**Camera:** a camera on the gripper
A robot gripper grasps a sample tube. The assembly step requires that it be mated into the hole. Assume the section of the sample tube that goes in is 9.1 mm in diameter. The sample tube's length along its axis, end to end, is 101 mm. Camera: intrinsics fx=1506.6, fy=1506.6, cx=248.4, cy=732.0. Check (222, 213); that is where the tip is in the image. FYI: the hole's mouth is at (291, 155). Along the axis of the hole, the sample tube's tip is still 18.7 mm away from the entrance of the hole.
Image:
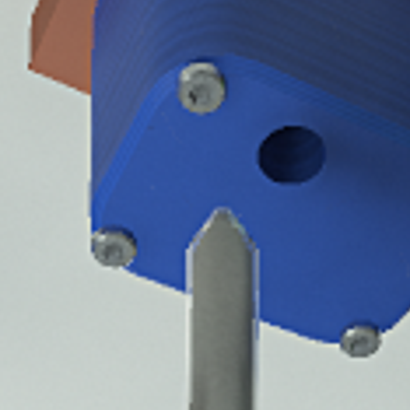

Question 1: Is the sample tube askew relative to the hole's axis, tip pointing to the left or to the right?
right

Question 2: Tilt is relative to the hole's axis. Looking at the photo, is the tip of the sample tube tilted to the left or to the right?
To the right.
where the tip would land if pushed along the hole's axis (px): (217, 122)
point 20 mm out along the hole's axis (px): (300, 252)
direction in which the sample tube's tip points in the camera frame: [-0.01, -0.85, 0.53]
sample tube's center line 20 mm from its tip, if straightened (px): (228, 320)

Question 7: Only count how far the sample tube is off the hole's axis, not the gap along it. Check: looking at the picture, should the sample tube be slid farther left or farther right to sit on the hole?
Farther right

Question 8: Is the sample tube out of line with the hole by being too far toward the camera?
Yes

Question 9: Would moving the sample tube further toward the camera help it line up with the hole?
No
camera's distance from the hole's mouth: 22.8 cm
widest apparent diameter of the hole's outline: 69 px
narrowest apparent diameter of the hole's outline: 58 px
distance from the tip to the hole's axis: 11.9 mm
